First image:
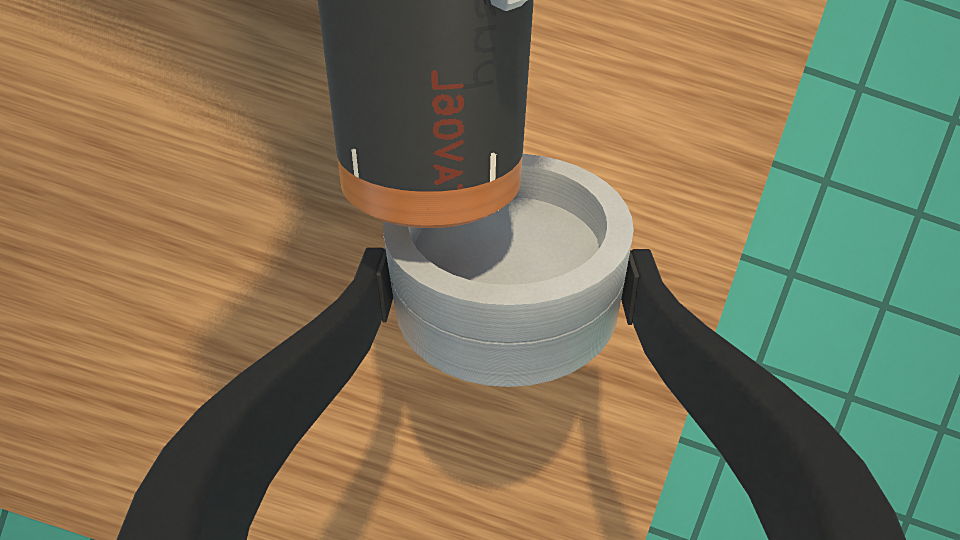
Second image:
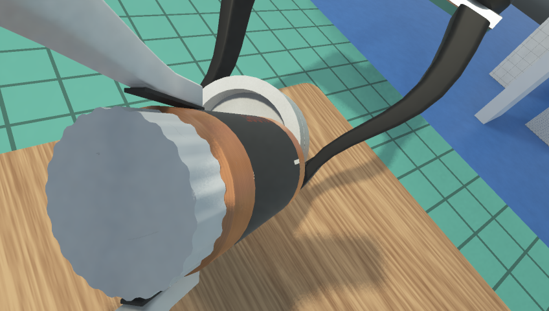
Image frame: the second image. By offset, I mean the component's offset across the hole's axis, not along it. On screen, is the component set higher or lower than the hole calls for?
lower
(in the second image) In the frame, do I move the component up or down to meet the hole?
up
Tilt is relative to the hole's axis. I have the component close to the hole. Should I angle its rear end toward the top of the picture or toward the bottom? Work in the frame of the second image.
Top
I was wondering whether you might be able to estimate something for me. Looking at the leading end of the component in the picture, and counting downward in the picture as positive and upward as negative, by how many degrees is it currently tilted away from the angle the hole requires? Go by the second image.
-2°
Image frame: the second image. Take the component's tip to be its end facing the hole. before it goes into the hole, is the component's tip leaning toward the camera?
yes
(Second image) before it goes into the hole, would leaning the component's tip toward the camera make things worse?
yes
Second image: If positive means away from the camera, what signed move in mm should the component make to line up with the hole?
+14.8 mm
